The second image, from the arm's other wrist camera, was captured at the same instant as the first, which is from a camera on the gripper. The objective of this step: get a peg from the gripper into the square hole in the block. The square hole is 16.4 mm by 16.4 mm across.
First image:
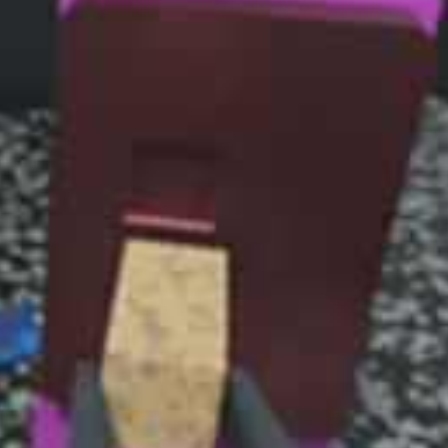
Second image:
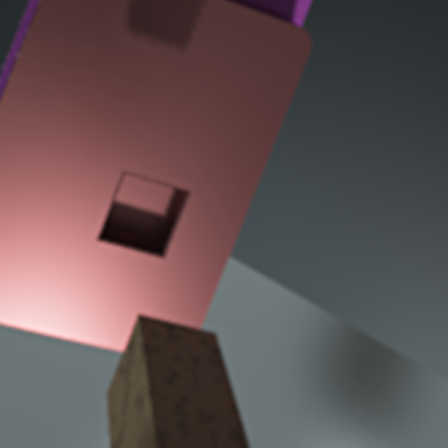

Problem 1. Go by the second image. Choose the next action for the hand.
Move the peg 1.8 mm to the right. Then guide it straight in.

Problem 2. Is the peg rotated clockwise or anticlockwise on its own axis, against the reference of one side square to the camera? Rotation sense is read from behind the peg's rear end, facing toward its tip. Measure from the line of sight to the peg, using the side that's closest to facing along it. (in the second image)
Clockwise

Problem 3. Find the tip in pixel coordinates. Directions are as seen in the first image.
[170, 288]

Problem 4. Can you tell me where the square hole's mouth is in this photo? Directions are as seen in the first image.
[174, 183]

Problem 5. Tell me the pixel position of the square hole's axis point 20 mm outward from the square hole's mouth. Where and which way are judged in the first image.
[168, 225]

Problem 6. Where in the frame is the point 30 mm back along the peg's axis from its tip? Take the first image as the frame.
[159, 397]

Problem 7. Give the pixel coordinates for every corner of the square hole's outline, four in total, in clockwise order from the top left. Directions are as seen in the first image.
[135, 138], [223, 147], [211, 226], [127, 217]

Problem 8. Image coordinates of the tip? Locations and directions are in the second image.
[162, 362]

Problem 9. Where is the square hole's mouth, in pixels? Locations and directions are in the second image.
[144, 215]

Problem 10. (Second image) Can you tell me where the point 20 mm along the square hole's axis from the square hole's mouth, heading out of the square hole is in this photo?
[154, 267]

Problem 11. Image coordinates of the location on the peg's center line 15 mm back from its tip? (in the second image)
[175, 440]

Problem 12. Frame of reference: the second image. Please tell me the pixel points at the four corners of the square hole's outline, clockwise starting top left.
[124, 174], [188, 193], [163, 256], [99, 238]

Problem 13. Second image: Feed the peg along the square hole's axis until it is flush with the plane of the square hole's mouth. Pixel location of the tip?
[137, 218]

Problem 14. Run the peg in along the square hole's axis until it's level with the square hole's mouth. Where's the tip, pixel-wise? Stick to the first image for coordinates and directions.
[182, 178]

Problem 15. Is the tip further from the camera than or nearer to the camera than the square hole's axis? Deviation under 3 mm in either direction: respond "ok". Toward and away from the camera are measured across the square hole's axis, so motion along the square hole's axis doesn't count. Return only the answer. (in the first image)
ok
